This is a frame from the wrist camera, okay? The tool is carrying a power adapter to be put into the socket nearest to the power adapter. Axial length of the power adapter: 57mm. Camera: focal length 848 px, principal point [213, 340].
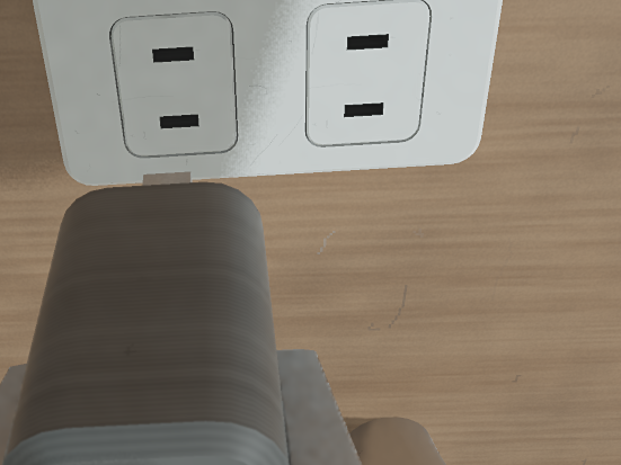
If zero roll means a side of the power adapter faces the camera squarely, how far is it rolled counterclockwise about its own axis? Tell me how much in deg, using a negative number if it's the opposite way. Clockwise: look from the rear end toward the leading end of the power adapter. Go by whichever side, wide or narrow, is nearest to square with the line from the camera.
8

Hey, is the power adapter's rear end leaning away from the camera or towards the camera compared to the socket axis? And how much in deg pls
towards, 1°

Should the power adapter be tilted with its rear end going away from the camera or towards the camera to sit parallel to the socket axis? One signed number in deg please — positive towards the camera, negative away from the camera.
-1

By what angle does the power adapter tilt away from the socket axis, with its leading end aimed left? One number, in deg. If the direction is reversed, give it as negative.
0

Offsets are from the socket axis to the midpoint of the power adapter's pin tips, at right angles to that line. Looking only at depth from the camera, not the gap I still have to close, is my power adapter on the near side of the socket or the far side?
It's on the near side.

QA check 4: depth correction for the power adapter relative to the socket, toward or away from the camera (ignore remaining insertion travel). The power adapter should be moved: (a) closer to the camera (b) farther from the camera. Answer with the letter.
b

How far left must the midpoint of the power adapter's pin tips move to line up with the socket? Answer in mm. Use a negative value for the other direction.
0

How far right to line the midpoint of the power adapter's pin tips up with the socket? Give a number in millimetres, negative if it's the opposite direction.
0

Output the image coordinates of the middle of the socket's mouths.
[176, 88]

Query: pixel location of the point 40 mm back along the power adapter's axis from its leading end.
[162, 424]

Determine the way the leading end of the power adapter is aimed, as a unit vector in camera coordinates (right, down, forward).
[-0.01, -0.63, 0.77]

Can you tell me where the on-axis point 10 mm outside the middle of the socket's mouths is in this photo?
[175, 113]

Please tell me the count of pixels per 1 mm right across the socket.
5.5

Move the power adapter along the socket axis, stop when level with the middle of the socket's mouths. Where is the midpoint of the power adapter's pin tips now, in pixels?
[178, 78]

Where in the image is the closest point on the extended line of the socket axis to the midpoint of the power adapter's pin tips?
[169, 230]
